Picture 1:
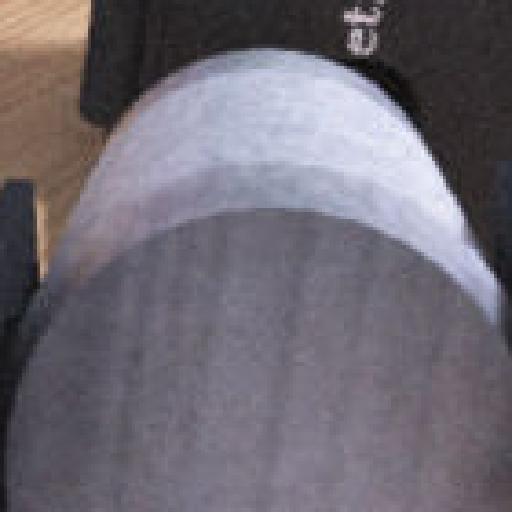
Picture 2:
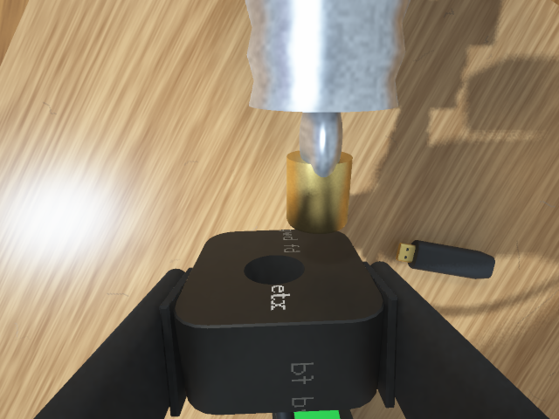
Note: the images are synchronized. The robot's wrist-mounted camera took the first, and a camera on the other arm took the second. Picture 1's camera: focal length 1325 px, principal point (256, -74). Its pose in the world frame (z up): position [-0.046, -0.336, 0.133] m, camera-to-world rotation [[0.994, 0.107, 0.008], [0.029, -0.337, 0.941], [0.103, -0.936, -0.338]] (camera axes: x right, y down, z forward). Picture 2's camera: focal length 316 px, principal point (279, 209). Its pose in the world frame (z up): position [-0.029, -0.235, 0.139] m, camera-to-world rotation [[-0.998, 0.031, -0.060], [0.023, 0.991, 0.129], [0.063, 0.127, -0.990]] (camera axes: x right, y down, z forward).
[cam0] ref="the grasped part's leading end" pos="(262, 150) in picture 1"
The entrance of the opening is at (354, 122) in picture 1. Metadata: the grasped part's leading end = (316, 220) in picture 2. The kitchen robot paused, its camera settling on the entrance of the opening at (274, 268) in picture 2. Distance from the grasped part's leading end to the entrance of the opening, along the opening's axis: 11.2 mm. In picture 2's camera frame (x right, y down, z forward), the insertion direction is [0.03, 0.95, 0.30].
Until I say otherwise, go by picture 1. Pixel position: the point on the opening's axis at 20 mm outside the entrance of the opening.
(372, 192)
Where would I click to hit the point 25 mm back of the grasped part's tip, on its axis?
(264, 227)
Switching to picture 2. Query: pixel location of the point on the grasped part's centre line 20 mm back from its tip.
(320, 130)
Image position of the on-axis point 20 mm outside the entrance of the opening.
(271, 185)
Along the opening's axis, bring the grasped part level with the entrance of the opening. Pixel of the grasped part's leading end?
(316, 265)
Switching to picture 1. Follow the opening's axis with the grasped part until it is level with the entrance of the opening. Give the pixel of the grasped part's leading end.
(261, 114)
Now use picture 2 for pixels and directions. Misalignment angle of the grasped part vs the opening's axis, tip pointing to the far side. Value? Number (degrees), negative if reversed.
5.4
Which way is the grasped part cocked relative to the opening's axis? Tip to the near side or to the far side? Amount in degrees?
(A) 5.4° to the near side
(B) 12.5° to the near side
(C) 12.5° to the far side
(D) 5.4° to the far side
D
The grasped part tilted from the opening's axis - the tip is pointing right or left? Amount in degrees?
1.5° left
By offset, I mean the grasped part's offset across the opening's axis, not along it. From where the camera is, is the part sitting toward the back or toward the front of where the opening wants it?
back
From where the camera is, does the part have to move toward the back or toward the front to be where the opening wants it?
front
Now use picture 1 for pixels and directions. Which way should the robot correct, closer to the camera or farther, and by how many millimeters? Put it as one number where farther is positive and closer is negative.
+2.4 mm
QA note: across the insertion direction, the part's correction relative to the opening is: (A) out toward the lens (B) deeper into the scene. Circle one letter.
B
